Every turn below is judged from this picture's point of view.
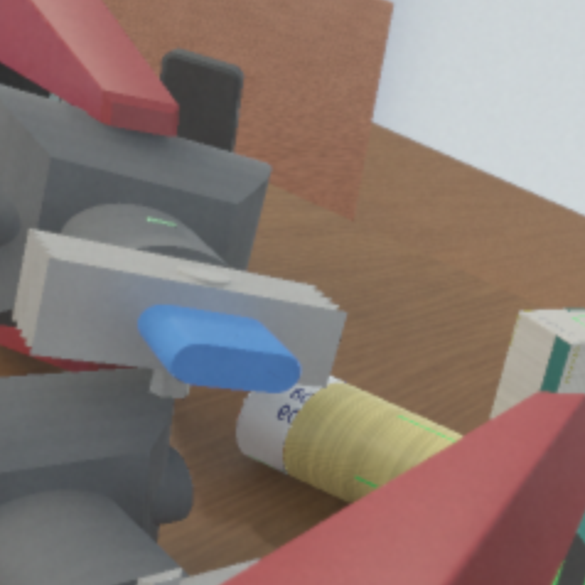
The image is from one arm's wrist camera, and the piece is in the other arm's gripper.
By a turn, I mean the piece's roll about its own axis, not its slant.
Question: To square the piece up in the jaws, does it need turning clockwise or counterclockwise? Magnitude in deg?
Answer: 7° counterclockwise

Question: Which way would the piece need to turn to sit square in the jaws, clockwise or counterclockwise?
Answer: counterclockwise
